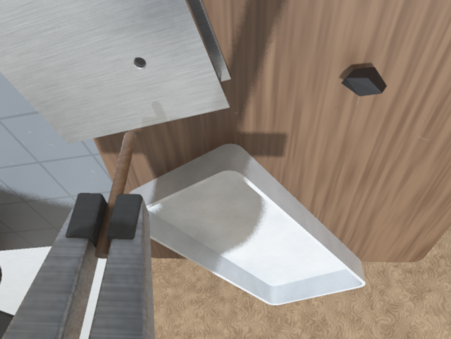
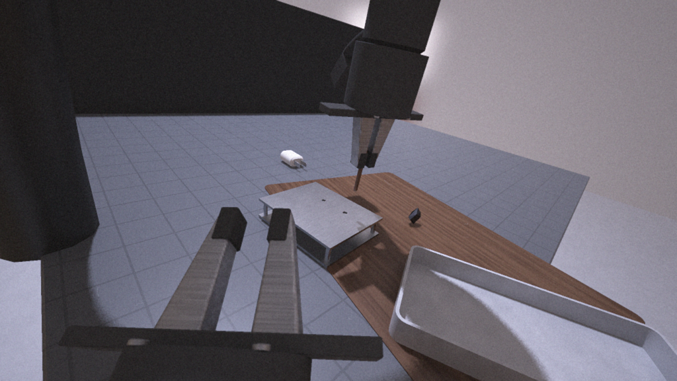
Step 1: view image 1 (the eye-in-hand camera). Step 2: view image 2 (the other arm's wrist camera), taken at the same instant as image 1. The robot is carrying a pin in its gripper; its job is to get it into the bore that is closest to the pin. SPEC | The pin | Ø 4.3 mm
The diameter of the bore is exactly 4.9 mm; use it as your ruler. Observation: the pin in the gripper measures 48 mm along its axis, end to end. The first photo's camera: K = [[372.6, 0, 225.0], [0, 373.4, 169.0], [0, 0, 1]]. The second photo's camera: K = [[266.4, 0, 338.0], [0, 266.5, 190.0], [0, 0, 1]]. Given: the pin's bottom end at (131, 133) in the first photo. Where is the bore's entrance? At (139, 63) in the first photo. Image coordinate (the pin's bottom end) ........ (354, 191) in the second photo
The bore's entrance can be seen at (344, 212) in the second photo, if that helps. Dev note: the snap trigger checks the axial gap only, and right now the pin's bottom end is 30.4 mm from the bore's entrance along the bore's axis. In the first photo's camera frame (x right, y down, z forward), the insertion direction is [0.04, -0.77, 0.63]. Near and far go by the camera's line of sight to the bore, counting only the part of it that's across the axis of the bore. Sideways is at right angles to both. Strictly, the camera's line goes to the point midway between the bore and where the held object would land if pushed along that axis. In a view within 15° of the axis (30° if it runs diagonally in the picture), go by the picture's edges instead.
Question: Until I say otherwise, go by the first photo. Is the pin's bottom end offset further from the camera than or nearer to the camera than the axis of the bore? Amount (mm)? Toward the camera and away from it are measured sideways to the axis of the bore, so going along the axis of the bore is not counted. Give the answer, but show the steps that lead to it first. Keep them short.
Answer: The first photo: tip at (131, 133), bore at (139, 63)
The second photo: tip at (354, 191), bore at (344, 212)
Let g be the gap along the axis, d the offset away from the first photo's camera, and s the offset to the right in the first photo
s ≈ 4.2 mm
In the first photo it looks 24.7 mm out along the axis: 0.61 g + 0.79 d - 0.02 s = 24.7
In the second photo it looks 23.2 mm out along the axis: 0.87 g - 0.48 d + 0.13 s = 23.2
Solving: g = 30.4 mm, d = 7.9 mm
Answer: Further, 7.9 mm
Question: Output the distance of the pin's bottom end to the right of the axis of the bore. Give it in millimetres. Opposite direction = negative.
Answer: 4.2
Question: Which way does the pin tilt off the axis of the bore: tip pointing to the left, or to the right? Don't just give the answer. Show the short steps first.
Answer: Tip at (131, 133)
30 mm back along its center line: (114, 204)
If it were straight, that would be at (112, 200)
The difference has a component of 2.7 px to the right
At about 3.24 px/mm, that's 2.7 / 3.24 = 0.8 mm
Its tail end leans asin(0.8 / 30) = 2° that way, so its tip points to the left
Answer: Left
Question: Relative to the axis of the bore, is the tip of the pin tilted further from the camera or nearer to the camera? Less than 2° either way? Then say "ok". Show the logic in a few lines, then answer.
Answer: If it were straight, the pin would be seen about 48° from end-on
It's seen about 51° from end-on
Its tail end leans 51 - 48 = 3° further from the camera, so its tip points nearer to the camera
Answer: Nearer
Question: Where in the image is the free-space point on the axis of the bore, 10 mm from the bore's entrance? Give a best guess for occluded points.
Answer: (135, 78)
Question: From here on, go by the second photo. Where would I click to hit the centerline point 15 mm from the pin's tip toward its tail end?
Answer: (358, 178)
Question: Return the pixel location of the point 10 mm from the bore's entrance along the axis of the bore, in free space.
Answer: (346, 204)
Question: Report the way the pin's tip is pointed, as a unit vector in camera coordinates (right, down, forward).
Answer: [-0.19, 0.86, 0.47]
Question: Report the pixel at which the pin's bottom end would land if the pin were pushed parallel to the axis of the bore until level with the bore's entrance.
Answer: (349, 216)
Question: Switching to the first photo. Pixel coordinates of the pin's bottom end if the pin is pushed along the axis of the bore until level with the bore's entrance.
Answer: (145, 81)
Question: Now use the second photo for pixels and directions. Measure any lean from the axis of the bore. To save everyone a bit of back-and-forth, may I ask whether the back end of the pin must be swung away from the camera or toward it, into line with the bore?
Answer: Away
